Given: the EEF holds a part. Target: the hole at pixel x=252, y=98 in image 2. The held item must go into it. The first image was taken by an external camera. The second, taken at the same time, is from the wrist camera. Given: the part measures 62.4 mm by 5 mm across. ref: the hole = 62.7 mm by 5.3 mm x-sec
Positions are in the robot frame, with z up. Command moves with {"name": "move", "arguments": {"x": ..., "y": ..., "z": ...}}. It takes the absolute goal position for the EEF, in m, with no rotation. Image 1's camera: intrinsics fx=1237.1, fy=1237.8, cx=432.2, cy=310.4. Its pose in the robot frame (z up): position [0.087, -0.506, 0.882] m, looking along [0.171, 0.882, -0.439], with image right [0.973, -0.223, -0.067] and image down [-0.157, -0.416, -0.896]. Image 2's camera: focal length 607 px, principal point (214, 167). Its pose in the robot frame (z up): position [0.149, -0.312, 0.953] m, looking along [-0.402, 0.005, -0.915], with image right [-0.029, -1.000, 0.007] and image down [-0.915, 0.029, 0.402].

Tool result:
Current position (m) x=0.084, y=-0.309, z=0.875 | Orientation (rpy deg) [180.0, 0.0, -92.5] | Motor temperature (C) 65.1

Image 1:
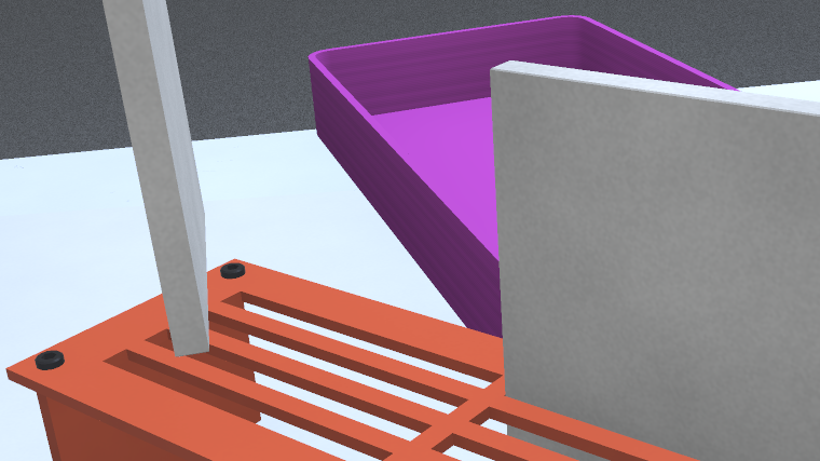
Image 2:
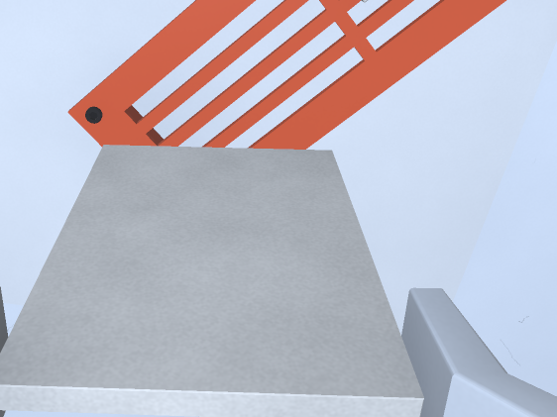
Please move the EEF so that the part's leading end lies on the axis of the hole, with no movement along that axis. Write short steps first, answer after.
Now at x=0.084, y=-0.309, z=0.875
Move by x=0.011, y=-0.011, z=0.000
x: 0.084 + 0.011 = 0.095
y: -0.309 - 0.011 = -0.320
z: 0.875 + 0.000 = 0.875
So: {"name": "move", "arguments": {"x": 0.095, "y": -0.320, "z": 0.875}}

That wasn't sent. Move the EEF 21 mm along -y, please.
{"name": "move", "arguments": {"x": 0.084, "y": -0.330, "z": 0.875}}

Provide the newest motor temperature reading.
65.1 C
